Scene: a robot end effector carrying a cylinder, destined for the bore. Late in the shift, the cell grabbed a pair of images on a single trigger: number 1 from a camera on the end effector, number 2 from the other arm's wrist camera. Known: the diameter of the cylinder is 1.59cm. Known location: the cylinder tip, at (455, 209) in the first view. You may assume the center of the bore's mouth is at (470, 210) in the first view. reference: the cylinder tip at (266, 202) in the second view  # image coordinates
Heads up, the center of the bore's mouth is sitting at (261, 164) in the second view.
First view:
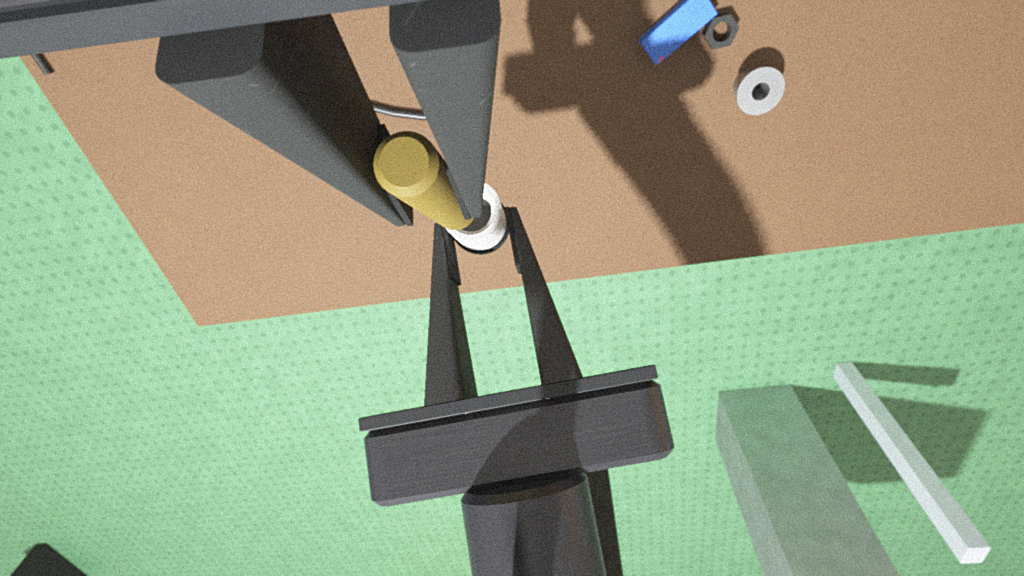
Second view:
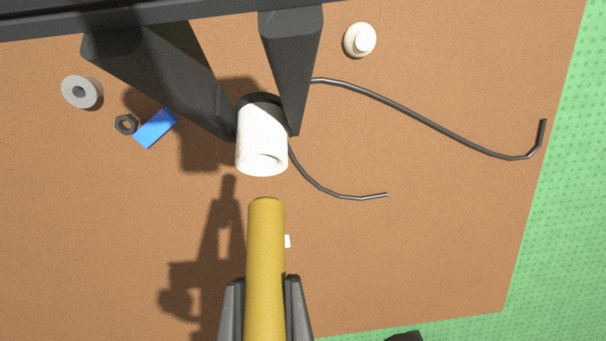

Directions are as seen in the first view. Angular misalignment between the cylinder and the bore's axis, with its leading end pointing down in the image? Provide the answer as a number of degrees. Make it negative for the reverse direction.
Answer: -3
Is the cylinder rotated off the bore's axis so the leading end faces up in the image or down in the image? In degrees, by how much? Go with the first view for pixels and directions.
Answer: 3° up
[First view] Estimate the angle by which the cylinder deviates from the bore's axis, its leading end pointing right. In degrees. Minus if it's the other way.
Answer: 0
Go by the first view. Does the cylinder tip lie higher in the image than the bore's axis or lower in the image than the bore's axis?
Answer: Lower
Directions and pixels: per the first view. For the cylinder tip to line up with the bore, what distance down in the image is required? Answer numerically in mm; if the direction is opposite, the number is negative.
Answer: -4.4
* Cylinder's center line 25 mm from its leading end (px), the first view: (442, 197)
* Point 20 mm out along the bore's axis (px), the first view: (462, 198)
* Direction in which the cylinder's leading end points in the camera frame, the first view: [0.05, -0.01, 1.00]
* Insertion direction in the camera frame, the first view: [0.06, 0.05, 1.00]
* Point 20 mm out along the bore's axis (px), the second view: (261, 202)
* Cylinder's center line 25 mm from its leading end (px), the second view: (265, 258)
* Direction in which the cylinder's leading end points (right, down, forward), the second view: [-0.06, -0.86, 0.51]
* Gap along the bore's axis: 21.4 mm
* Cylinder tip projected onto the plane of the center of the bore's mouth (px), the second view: (266, 160)
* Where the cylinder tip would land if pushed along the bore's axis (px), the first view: (464, 220)
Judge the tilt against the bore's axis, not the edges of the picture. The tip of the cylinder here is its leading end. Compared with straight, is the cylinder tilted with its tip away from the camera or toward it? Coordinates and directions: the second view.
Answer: It's tilted with its tip away from the camera.
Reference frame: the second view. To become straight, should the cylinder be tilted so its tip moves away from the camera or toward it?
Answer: It should be tilted so its tip moves toward the camera.
